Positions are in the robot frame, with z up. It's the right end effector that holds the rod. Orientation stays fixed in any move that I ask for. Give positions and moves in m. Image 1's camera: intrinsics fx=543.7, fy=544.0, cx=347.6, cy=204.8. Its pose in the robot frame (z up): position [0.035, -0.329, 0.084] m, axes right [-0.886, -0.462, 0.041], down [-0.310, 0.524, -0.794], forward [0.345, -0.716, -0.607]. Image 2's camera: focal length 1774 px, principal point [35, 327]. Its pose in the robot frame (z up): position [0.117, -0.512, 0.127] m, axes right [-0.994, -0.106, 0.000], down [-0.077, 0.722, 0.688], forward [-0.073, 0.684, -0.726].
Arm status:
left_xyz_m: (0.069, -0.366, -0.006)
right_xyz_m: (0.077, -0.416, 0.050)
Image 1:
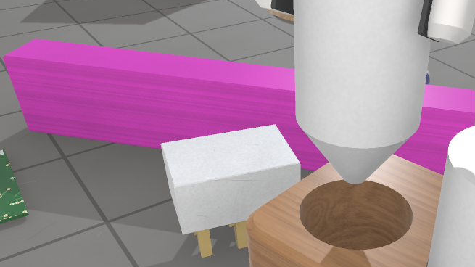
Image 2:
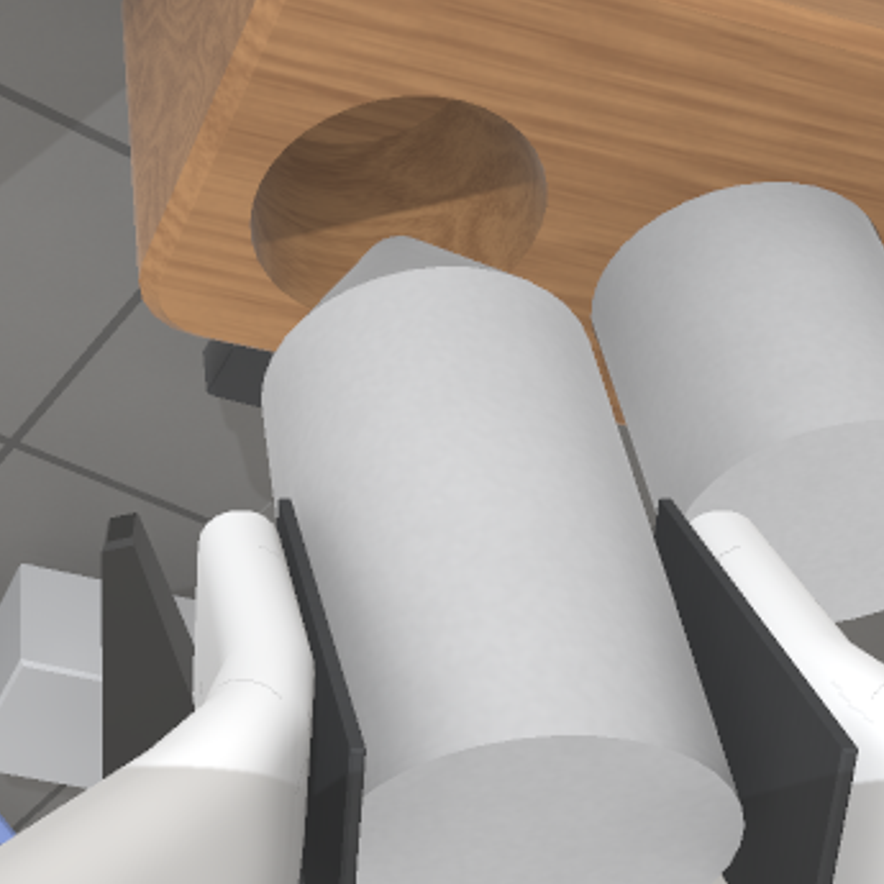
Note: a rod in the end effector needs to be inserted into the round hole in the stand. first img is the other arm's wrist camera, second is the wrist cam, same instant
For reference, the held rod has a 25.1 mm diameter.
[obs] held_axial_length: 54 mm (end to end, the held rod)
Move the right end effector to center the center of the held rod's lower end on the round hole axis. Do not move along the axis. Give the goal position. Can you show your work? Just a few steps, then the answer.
Now at (0.077, -0.416, 0.050)
Move by (-0.002, 0.002, 0.000)
x: 0.077 - 0.002 = 0.075
y: -0.416 + 0.002 = -0.414
z: 0.050 + 0.000 = 0.050
Final answer: (0.075, -0.414, 0.050)

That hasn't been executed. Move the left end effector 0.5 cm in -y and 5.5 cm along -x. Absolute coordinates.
(0.014, -0.371, -0.006)
